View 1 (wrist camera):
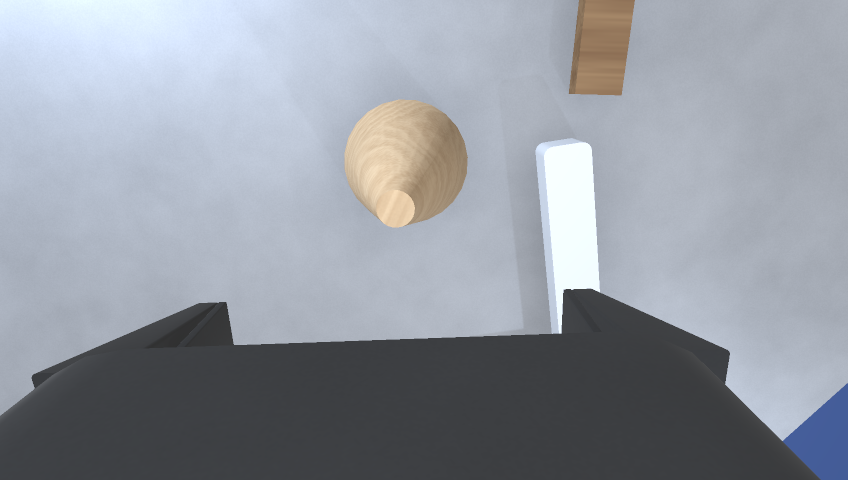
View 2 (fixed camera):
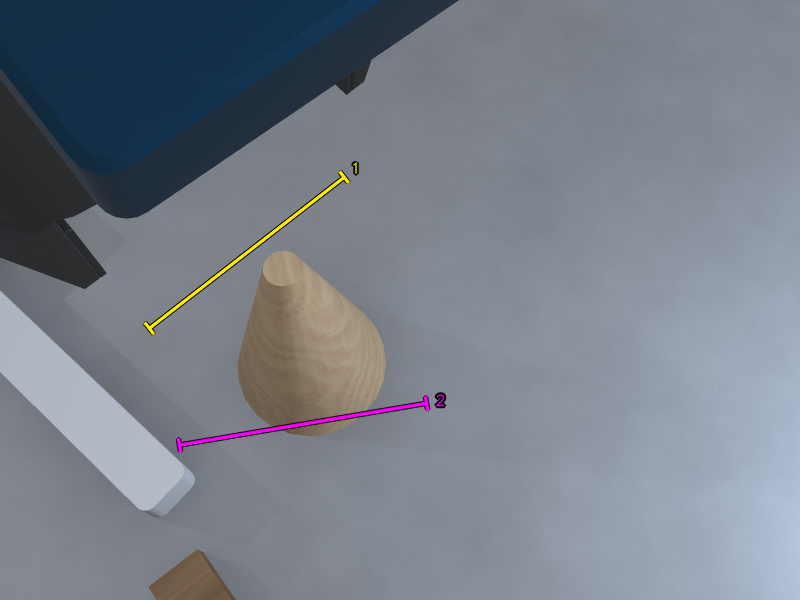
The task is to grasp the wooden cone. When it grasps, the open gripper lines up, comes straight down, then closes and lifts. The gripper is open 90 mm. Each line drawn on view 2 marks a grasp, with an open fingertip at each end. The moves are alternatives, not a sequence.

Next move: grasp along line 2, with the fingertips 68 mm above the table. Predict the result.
The fingers miss it, and close on air.

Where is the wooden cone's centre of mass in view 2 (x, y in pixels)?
[304, 339]

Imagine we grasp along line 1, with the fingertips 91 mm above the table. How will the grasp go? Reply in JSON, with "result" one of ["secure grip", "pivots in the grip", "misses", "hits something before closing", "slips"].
{"result": "misses"}
